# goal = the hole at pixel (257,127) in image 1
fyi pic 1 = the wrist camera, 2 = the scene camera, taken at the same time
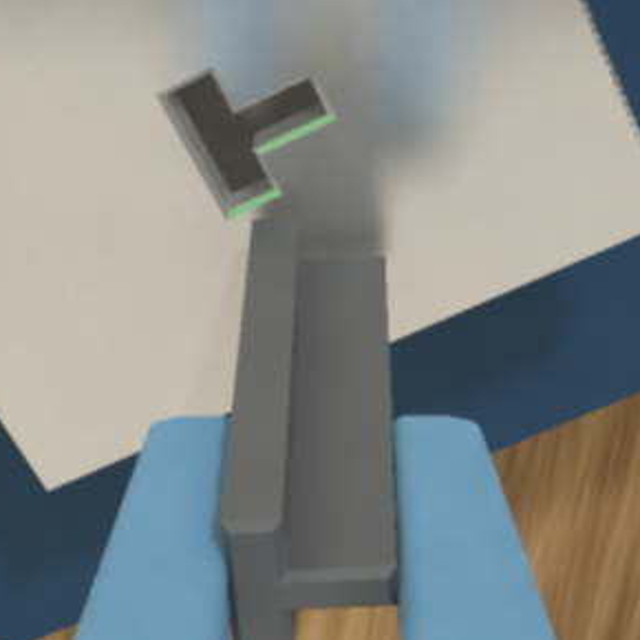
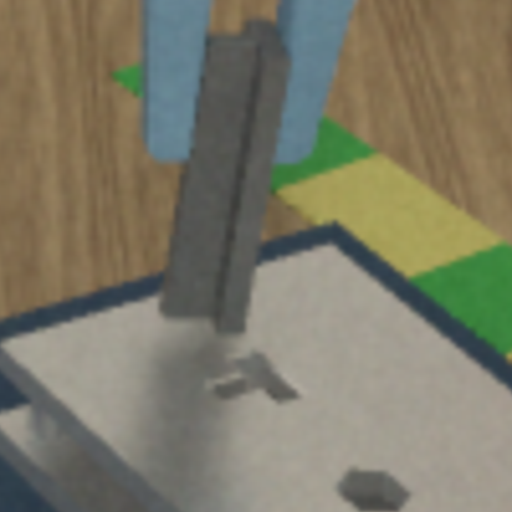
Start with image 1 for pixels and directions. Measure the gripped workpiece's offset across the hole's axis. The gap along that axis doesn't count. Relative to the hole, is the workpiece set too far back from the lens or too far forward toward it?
Too far back from the lens, 10 mm.

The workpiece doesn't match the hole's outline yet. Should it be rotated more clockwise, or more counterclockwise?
It should be rotated more counterclockwise.

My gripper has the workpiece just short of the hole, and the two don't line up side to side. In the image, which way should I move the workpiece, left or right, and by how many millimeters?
Left, 6 mm
